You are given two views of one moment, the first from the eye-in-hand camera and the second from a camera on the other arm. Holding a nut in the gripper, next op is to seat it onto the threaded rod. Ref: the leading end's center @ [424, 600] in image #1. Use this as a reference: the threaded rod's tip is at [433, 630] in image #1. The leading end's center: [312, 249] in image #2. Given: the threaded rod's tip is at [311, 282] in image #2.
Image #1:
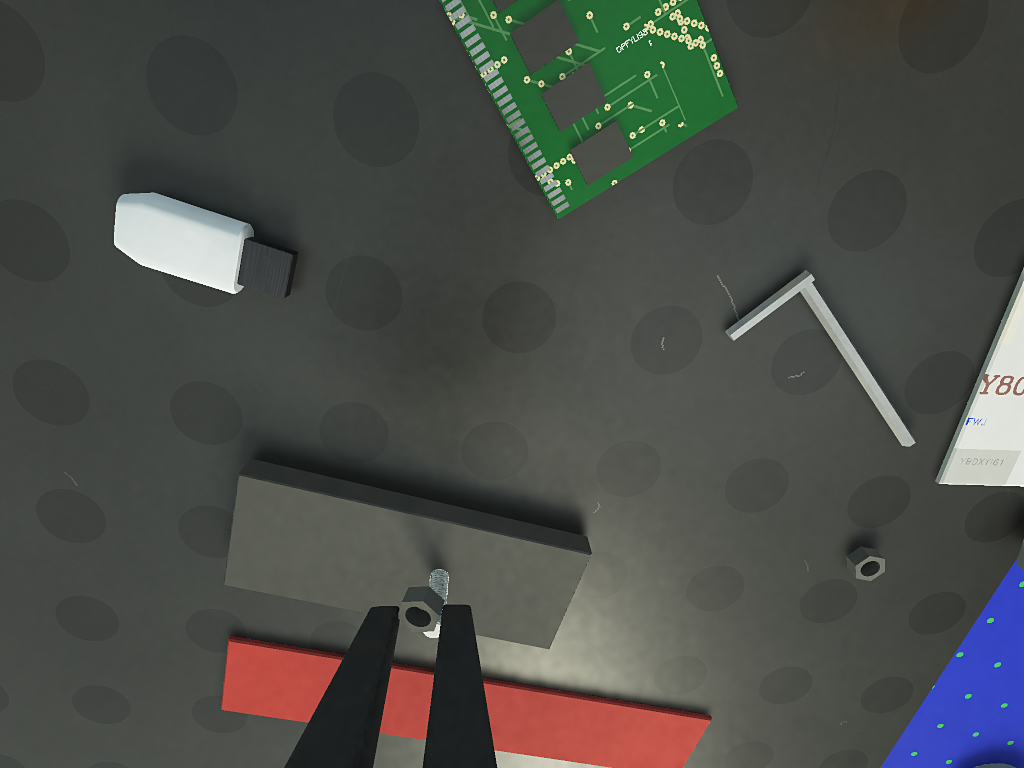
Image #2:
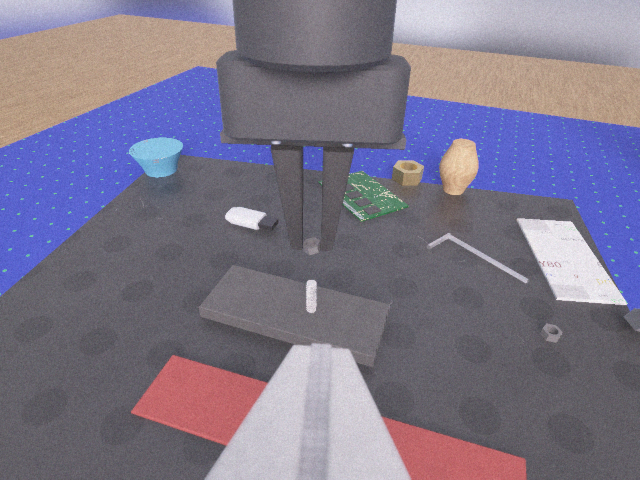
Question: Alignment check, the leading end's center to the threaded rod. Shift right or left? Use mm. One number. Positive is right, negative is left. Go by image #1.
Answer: 3.3

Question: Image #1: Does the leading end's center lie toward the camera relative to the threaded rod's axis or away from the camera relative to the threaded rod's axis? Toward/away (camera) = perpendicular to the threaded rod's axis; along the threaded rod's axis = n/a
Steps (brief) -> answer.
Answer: Image #1: leading end at [424, 600], threaded rod at [433, 630]
Image #2: leading end at [312, 249], threaded rod at [311, 282]
Let g be the gap along the axis, d the offset away from image #1's camera, and s the offset to the right in image #1
s ≈ -3.3 mm
In image #1 it looks -6.6 mm out along the axis: 0.74 g + 0.68 d + 0.01 s = -6.6
In image #2 it looks 19.8 mm out along the axis: 0.74 g - 0.66 d - 0.13 s = 19.8
Solving: g = 8.9 mm, d = -19.4 mm
Answer: Toward

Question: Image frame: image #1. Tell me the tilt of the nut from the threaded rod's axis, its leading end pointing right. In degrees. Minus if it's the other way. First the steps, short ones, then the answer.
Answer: Leading end at [424, 600]
10 mm back along its center line: [411, 633]
If it were straight, that would be at [419, 633]
The difference has a component of 8.6 px left
At about 4.33 px/mm, that's 8.6 / 4.33 = 2.0 mm
Its back end leans asin(2.0 / 10) = 12° that way, so its leading end points right
Answer: 12

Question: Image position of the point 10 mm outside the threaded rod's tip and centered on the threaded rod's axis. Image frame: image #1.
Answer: [429, 661]

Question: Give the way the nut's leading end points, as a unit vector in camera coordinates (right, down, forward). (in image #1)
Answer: [0.17, -0.39, 0.91]

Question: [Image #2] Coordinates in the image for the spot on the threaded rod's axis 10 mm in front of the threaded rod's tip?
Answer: [311, 269]

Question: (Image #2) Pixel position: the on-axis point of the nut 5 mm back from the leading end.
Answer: [311, 243]

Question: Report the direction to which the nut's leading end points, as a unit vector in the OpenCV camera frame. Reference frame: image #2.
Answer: [0.19, 0.78, 0.60]

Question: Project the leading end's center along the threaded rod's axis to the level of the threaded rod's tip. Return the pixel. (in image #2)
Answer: [312, 261]

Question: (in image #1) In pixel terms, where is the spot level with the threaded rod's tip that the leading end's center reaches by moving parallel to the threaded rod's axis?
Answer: [428, 575]

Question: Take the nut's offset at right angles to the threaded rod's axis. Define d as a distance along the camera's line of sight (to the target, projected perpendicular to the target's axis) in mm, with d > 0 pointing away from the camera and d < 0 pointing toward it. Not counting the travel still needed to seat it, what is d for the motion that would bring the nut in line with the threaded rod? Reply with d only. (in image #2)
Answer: -19.6

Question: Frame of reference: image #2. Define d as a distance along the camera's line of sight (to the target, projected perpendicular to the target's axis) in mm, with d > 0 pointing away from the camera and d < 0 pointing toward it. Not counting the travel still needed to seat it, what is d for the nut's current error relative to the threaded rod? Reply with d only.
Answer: 19.6
